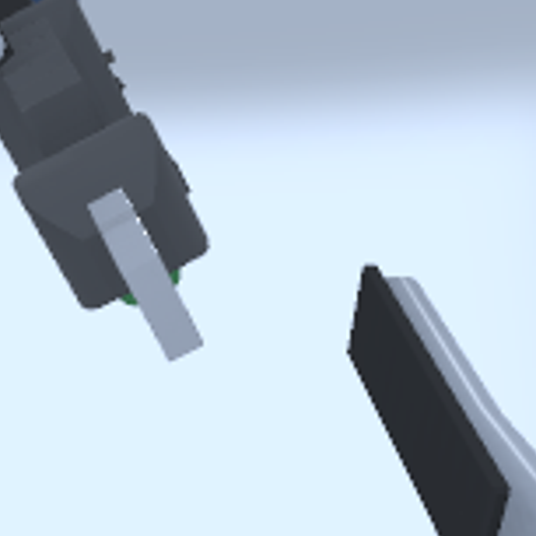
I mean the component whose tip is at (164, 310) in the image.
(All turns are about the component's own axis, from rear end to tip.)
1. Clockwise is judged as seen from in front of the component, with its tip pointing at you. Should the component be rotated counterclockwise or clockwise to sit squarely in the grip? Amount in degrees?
Counterclockwise, 19°
